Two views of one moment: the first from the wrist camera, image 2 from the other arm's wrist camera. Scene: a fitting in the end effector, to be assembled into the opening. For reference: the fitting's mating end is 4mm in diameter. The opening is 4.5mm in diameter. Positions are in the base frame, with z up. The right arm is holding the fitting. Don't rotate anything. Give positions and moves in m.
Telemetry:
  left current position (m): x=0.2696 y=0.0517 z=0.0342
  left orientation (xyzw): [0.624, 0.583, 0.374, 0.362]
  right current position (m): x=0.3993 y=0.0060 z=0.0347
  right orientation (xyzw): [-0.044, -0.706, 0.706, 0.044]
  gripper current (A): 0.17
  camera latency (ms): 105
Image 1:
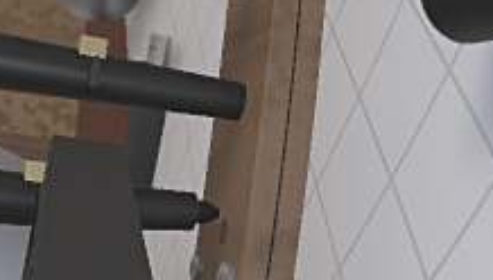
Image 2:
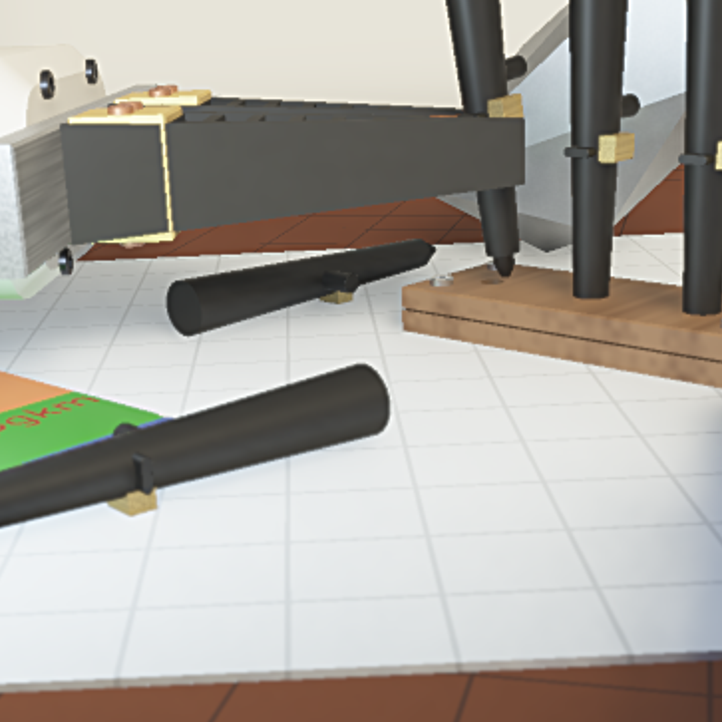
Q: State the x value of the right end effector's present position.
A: 0.3993
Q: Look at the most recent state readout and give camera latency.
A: 105 ms
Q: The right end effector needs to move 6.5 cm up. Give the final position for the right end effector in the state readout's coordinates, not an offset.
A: x=0.3993 y=0.0060 z=0.0997
